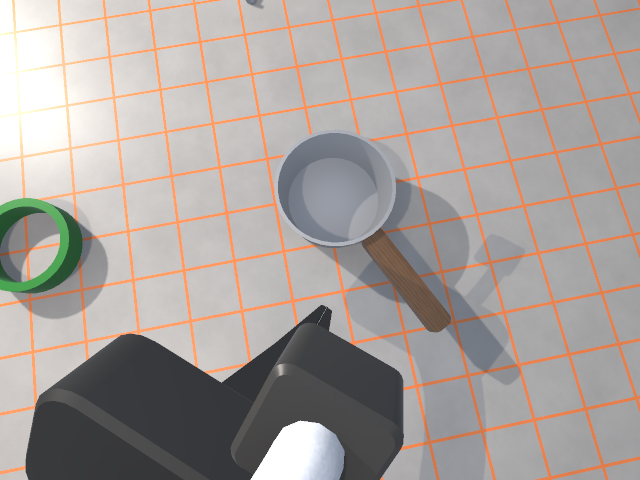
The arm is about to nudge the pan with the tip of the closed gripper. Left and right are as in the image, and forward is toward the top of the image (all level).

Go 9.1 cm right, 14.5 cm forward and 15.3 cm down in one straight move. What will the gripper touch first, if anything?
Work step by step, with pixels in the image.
Path of the gripper's tip: (325, 309) to (406, 177)
Height above the table: 15.3 cm to 0.0 cm
After 15.5 cm, a finger hits the pan at (388, 208).
Answer: The pan
